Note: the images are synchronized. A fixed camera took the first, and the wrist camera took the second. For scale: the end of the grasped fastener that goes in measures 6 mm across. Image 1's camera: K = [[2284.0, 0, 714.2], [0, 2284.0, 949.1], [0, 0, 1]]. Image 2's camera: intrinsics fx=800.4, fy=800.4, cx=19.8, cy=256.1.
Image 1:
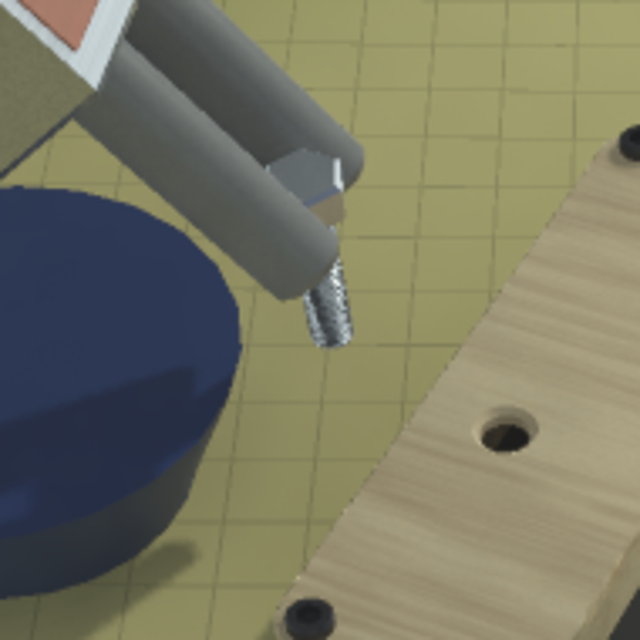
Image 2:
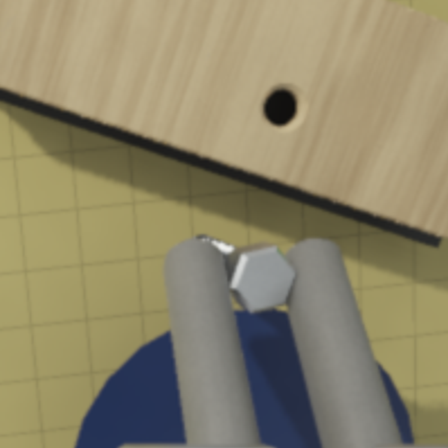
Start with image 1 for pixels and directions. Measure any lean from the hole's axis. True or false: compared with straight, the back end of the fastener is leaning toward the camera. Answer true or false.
true
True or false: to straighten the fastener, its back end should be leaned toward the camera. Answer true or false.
false
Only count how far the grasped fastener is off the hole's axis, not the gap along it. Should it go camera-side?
Yes.
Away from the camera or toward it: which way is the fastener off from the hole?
away
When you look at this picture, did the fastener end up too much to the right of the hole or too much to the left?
left
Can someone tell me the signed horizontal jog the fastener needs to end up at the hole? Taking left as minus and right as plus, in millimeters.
+21.5 mm
